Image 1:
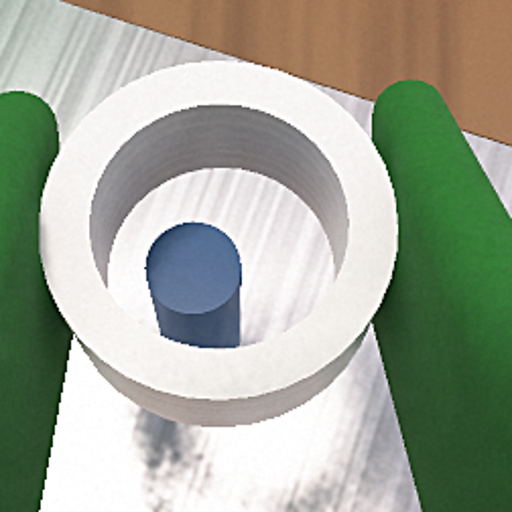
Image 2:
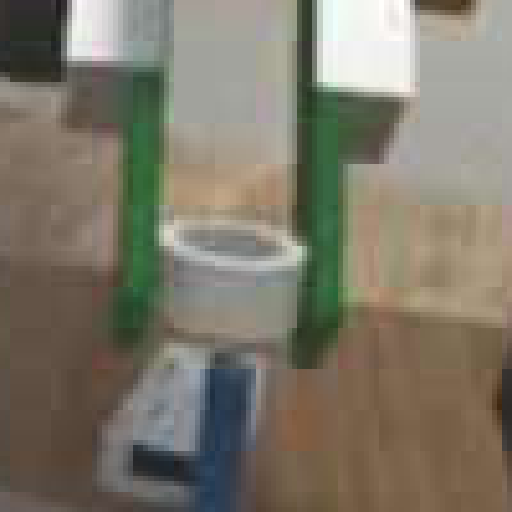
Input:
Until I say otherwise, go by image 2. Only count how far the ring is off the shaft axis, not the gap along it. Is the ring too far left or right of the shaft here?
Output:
left
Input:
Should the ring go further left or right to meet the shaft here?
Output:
right
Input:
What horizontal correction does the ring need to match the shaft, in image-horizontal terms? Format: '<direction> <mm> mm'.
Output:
right 2.8 mm
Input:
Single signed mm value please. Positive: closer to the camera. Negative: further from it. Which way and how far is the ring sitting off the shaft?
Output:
-2.8
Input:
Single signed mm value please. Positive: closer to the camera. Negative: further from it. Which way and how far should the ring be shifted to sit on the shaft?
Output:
2.8
